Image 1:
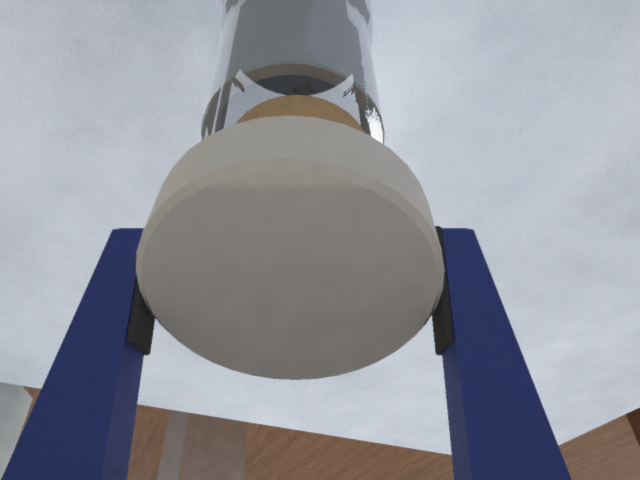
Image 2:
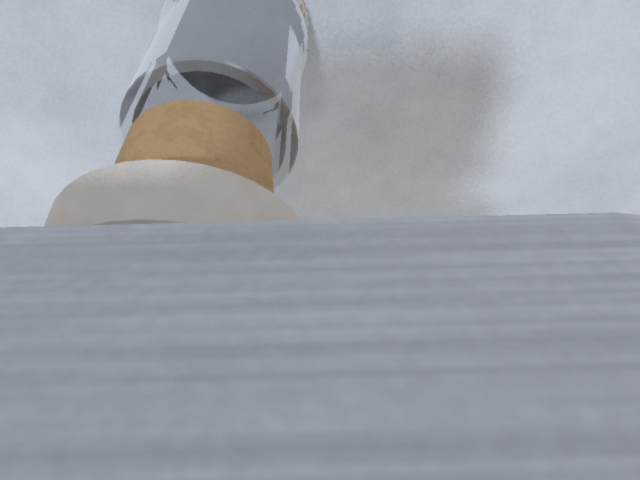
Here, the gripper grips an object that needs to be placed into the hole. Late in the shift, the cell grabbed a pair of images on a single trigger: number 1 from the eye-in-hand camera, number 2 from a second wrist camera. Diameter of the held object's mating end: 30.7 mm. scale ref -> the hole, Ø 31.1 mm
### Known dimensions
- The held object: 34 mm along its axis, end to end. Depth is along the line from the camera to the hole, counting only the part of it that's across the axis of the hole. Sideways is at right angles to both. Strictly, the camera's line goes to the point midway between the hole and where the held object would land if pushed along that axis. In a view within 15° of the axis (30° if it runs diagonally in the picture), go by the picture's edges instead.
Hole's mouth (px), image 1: (293,145)
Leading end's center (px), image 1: (298,164)
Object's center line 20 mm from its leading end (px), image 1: (294,230)
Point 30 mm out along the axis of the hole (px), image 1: (289,262)
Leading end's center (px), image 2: (200,158)
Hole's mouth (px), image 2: (210,142)
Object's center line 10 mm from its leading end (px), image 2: (194,195)
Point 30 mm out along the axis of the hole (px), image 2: (184,246)
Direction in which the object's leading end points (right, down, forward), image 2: [-0.03, -0.80, 0.60]
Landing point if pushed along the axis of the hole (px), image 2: (204,141)
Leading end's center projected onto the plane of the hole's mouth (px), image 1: (299,145)
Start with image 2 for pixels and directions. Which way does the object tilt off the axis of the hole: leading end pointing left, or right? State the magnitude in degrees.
4° left
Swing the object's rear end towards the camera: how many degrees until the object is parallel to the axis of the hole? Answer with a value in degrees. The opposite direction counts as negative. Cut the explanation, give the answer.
7
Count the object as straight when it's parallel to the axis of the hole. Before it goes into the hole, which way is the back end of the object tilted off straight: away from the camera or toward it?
The back end is tilted 7° away from the camera.
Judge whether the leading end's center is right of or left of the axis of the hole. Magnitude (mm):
1.1 mm left
